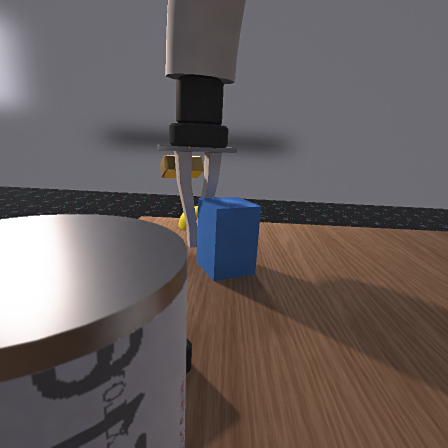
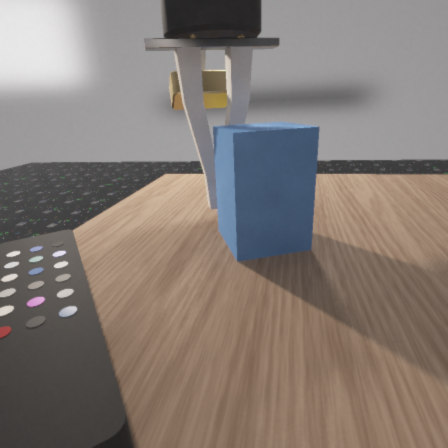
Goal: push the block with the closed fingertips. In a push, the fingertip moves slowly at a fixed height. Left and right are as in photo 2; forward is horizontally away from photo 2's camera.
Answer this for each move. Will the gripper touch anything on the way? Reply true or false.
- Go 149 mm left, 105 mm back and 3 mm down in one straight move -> true
